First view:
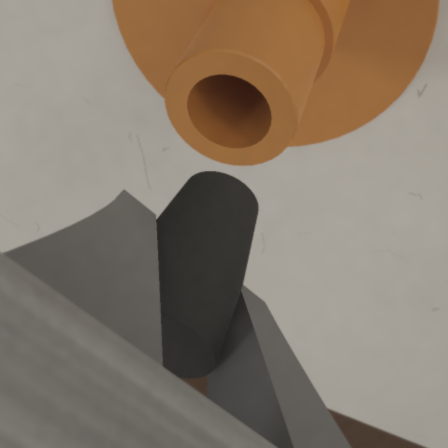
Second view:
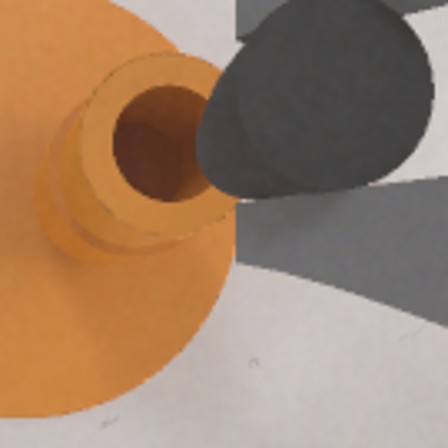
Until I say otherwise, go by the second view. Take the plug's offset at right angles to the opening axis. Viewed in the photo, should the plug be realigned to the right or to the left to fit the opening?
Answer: Left
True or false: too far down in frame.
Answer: True
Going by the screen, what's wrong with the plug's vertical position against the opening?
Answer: It's low
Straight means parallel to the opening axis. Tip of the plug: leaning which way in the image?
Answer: Right
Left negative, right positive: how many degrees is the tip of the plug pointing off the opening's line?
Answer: 2°
